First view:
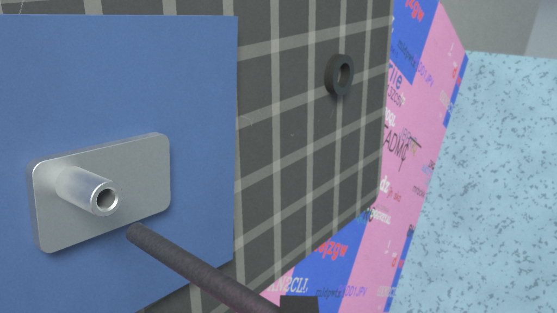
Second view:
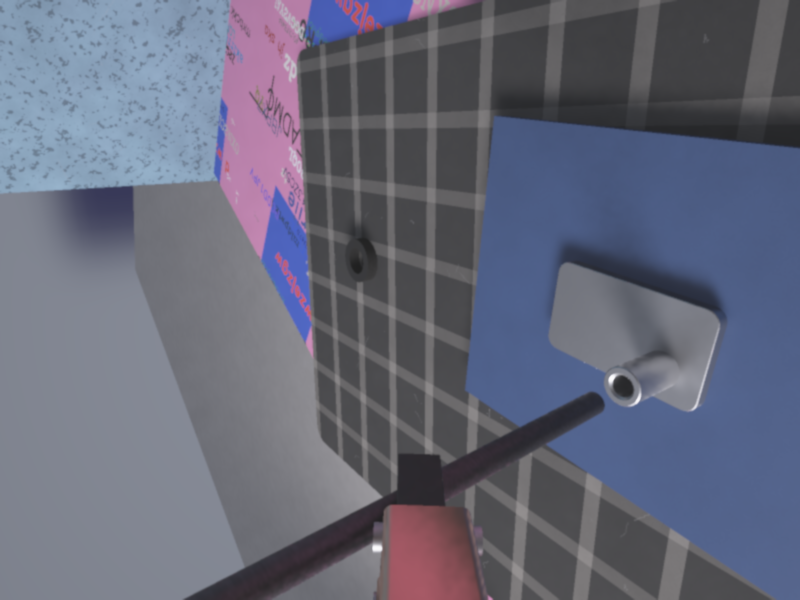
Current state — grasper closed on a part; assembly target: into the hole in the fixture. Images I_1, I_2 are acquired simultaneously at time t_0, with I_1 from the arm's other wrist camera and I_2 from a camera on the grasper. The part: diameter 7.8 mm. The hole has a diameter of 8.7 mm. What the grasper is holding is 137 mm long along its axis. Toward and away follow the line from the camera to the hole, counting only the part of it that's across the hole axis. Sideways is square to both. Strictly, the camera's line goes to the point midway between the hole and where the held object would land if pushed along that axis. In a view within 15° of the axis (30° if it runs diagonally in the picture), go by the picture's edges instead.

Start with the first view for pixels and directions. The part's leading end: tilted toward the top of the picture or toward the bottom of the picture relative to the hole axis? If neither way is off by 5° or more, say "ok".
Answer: ok

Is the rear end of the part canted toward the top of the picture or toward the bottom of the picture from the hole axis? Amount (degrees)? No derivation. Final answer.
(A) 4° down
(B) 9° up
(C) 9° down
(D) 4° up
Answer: A

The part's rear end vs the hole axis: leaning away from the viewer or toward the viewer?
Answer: Toward

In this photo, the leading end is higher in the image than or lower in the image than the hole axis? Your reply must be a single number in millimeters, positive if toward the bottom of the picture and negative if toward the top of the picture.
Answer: +6.7

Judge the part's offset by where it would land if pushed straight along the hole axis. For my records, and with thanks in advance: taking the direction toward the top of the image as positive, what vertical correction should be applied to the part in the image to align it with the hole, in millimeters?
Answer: +6.7 mm

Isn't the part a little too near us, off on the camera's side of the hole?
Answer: Yes

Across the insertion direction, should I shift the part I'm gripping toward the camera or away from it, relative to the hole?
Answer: I should shift it away from the camera.
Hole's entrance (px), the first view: [107, 199]
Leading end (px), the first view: [135, 232]
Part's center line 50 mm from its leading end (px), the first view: [226, 289]
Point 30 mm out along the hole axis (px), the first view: [155, 221]
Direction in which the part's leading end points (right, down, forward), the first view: [-0.74, -0.26, 0.62]
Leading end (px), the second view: [594, 402]
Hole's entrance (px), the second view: [621, 386]
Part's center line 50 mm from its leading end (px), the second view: [495, 456]
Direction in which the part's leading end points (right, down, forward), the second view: [0.77, -0.18, 0.61]
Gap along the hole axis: 24.9 mm
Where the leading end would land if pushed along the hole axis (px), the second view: [636, 383]
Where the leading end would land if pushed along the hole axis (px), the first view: [96, 213]

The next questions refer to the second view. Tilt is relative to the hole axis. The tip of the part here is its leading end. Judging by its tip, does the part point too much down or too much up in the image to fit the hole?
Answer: up

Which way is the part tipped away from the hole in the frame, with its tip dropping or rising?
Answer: rising
